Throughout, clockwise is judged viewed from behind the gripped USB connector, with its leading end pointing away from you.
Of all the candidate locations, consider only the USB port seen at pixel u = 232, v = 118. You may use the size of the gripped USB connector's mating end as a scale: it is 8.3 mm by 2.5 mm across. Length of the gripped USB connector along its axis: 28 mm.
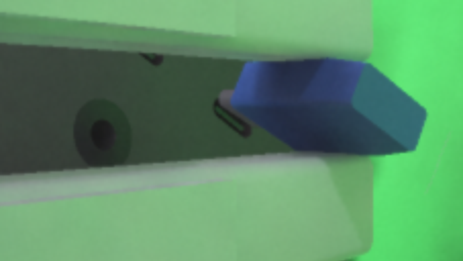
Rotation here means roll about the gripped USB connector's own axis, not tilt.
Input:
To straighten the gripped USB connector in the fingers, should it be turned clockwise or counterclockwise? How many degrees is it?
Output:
28 deg counterclockwise
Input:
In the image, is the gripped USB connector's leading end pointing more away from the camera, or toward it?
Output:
Away
